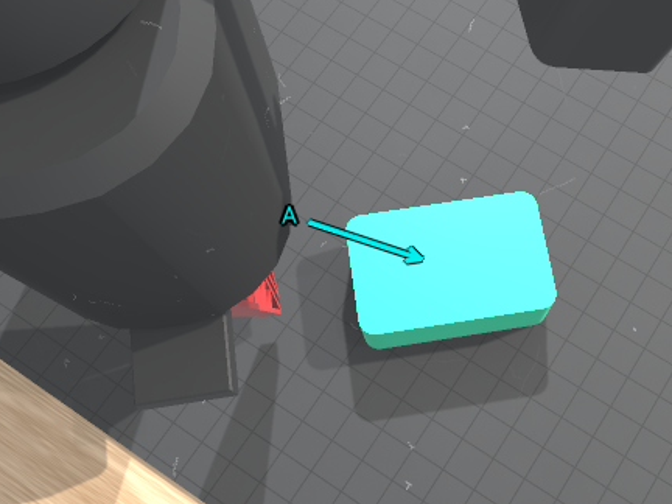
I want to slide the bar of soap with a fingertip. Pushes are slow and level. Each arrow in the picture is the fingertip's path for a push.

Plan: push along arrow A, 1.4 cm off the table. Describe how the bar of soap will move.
It slides along with almost no turn.

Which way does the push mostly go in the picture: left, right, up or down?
right

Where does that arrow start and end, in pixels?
From [310, 222] to [420, 258]
